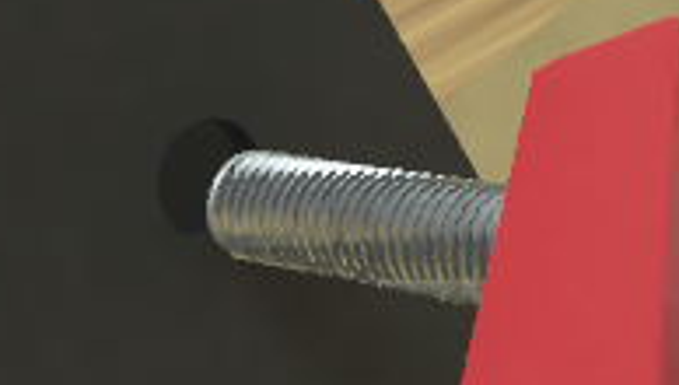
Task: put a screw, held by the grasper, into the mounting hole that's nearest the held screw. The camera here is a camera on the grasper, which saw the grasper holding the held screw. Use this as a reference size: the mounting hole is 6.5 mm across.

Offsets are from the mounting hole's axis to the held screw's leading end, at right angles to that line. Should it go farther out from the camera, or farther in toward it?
Farther in toward the camera, 2.7 mm.
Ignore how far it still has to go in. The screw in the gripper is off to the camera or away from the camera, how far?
Away from the camera, 2.7 mm.
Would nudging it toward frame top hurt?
No
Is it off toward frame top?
No
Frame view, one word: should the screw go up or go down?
up
